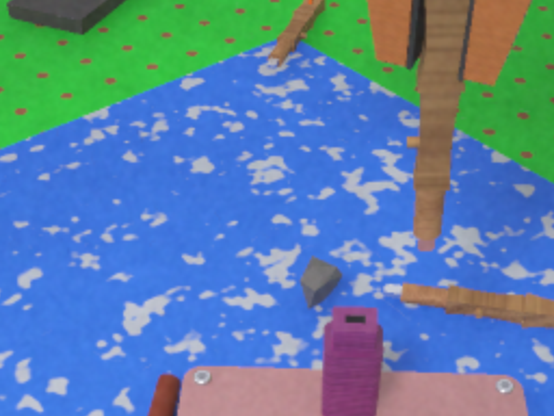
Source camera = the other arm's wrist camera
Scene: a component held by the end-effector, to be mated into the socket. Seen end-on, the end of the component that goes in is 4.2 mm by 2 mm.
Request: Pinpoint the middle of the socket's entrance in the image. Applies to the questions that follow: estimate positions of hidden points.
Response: x=355, y=319
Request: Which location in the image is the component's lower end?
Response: x=425, y=249
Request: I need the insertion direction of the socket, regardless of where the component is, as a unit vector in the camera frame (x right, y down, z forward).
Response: [-0.04, 0.64, 0.77]
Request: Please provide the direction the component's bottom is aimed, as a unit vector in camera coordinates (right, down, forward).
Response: [0.02, 0.57, 0.82]
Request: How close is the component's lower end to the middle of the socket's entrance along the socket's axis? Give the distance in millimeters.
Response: 10.3 mm
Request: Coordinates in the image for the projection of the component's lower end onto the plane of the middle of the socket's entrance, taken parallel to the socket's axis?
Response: x=420, y=281
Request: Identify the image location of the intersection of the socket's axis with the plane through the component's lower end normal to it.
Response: x=357, y=286
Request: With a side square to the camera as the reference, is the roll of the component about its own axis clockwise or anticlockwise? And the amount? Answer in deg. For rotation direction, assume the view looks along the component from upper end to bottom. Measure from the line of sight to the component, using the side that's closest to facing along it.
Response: Hard to tell from this view: somewhere between 10° clockwise and 34° anticlockwise. I'd look again from closer, or from another side.
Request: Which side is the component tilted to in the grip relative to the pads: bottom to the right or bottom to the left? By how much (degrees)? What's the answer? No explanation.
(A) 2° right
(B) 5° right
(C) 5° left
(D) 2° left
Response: A
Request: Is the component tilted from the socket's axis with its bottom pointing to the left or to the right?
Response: right
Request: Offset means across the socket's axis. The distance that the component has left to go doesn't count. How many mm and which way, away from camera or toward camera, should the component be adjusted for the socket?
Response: 16.7 mm toward the camera.
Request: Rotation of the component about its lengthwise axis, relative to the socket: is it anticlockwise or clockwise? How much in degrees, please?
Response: Unclear from this view: somewhere between 11° clockwise and 33° anticlockwise. I'd look again from closer, or from another side.
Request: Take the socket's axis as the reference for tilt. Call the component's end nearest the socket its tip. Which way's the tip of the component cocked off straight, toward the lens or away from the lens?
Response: Away
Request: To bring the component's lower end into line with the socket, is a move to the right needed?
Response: no
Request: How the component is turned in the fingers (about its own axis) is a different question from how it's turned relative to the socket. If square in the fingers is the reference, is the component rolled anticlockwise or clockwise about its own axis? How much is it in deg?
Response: Unclear from this view: somewhere between 17° clockwise and 27° anticlockwise. A closer look or another angle would help.
